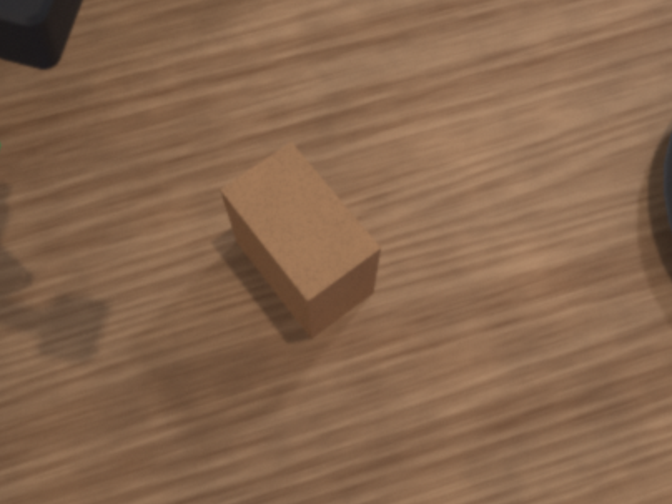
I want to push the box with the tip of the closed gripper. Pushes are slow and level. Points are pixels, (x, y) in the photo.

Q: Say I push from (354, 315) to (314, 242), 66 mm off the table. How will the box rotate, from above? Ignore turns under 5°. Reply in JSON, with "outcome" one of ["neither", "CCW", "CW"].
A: {"outcome": "neither"}
